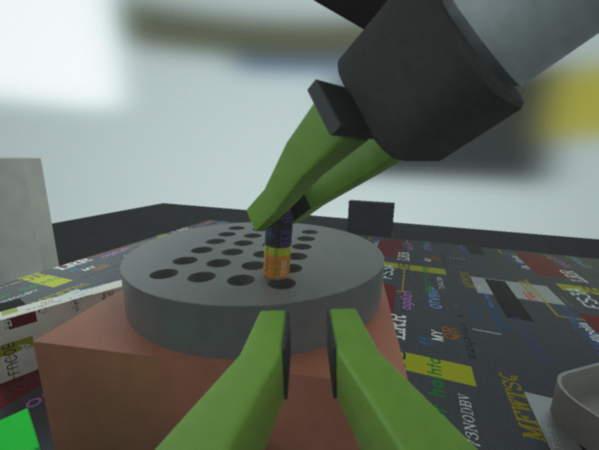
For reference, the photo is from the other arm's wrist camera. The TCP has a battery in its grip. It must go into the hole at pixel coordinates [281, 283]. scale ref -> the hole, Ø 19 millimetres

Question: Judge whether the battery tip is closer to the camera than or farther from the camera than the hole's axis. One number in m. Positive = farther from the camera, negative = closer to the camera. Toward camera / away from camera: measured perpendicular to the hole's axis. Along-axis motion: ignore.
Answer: 0.012

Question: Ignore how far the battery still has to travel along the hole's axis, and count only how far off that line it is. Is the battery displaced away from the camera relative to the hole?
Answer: Yes
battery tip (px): (275, 275)
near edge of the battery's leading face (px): (275, 280)
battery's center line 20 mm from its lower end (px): (277, 247)
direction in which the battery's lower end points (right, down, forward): [-0.08, 0.97, 0.22]
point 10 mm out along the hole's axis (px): (281, 269)
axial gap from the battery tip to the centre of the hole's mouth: 0.001 m
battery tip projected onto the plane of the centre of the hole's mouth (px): (276, 276)
